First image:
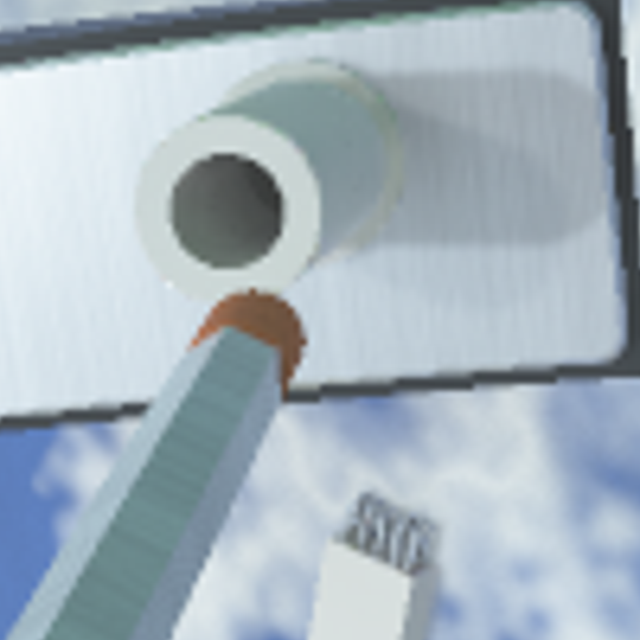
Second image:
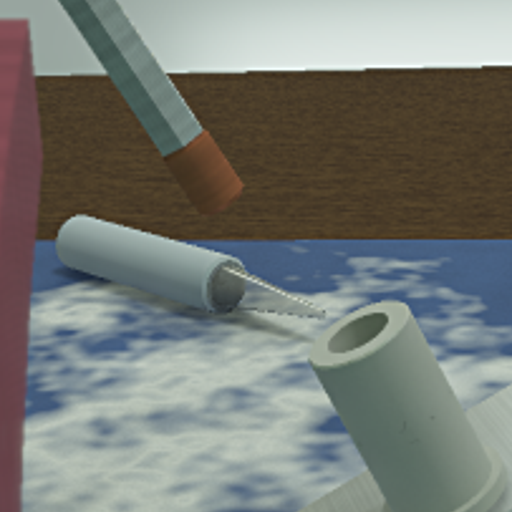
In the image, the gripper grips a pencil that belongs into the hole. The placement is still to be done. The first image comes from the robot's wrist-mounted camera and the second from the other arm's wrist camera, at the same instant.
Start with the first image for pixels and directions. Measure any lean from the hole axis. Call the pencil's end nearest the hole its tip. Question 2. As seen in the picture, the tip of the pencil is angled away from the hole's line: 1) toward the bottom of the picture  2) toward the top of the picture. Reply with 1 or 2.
2
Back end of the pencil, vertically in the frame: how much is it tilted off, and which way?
3.6°, down
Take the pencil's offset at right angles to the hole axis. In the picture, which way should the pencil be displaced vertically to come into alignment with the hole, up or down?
Up
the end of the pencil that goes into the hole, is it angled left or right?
left
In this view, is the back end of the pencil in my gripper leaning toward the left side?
No
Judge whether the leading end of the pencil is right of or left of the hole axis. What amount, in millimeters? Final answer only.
Right, 10.2 mm
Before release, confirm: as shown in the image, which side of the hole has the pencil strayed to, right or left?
Right
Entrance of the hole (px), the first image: (227, 211)
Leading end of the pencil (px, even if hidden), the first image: (255, 336)
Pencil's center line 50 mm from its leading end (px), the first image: (155, 517)
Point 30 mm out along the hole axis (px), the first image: (147, 263)
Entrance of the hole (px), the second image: (357, 332)
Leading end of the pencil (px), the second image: (224, 203)
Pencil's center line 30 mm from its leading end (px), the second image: (131, 65)
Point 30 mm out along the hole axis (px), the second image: (281, 193)
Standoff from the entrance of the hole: 31.2 mm
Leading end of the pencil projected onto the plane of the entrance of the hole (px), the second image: (303, 345)
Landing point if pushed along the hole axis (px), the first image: (326, 274)
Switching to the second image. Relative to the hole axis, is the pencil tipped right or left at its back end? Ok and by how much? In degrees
Left, 4.6 deg
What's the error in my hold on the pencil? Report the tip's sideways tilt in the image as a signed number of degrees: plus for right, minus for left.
4.6°
